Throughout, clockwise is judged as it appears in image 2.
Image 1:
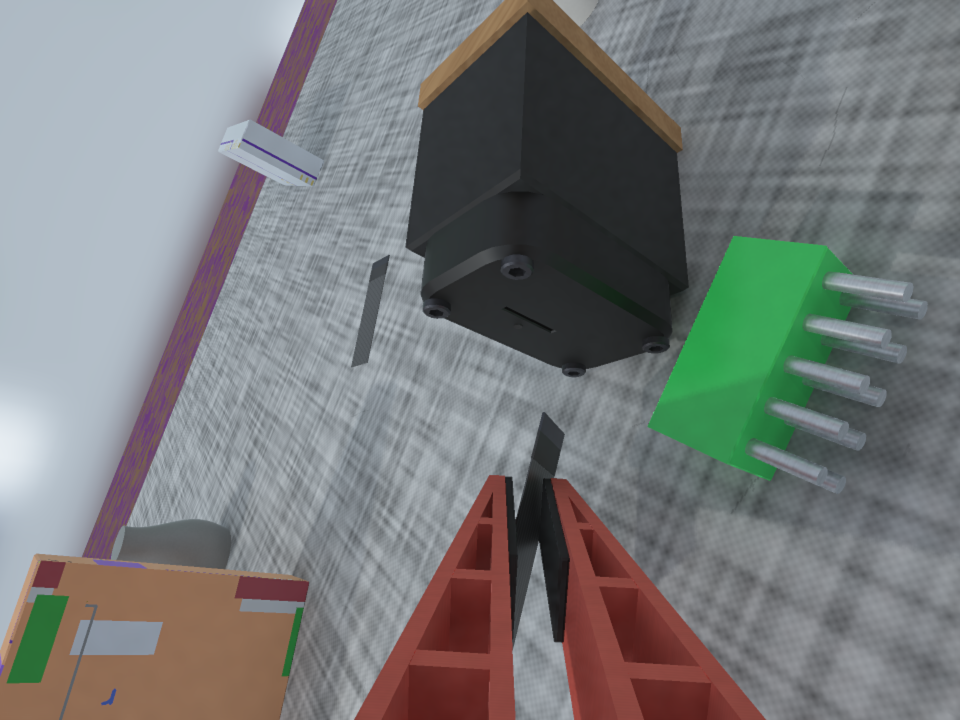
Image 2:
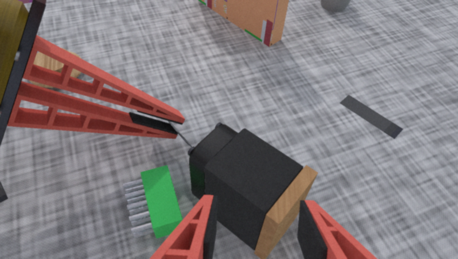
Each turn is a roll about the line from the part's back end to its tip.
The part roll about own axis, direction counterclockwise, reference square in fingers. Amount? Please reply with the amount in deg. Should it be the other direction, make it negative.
-24
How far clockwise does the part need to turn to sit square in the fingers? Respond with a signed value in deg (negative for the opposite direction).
-24
